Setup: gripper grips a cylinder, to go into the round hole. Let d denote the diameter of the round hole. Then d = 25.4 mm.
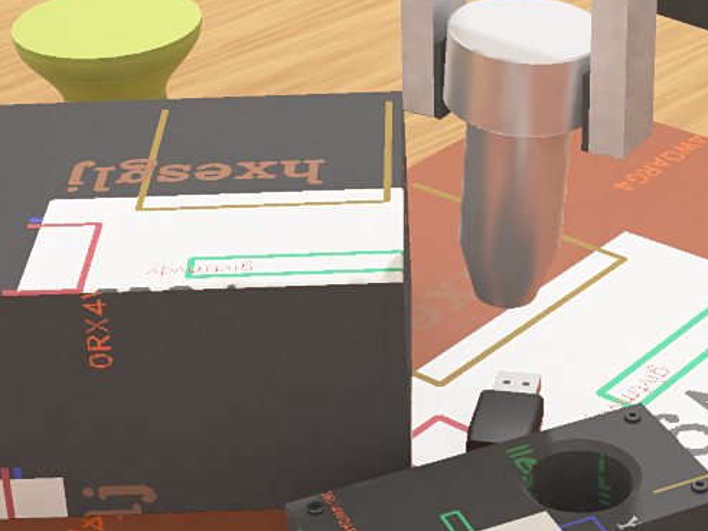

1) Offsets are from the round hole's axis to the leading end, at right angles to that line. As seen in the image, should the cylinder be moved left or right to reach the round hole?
Right
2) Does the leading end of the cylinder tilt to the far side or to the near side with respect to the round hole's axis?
far side
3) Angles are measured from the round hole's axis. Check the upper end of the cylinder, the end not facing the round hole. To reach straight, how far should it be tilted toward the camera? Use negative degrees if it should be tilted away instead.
-2°
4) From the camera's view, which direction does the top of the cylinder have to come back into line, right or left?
Left
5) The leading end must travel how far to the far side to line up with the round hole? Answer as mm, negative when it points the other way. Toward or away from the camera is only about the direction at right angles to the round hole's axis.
-37.5
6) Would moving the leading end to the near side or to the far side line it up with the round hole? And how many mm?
near side, 37.5 mm
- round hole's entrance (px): (579, 474)
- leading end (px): (505, 291)
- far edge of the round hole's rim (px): (578, 443)
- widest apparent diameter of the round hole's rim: 108 px
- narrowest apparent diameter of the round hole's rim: 64 px
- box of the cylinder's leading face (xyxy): [474, 274, 536, 308]
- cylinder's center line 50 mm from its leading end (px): (520, 111)
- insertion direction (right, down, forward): [0.03, 0.91, 0.42]
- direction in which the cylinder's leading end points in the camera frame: [-0.06, 0.89, 0.45]
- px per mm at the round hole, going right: 4.3
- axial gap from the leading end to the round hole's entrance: 27.9 mm
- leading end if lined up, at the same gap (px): (579, 373)
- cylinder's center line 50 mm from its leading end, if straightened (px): (501, 107)
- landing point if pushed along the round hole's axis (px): (507, 387)
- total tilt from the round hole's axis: 5°
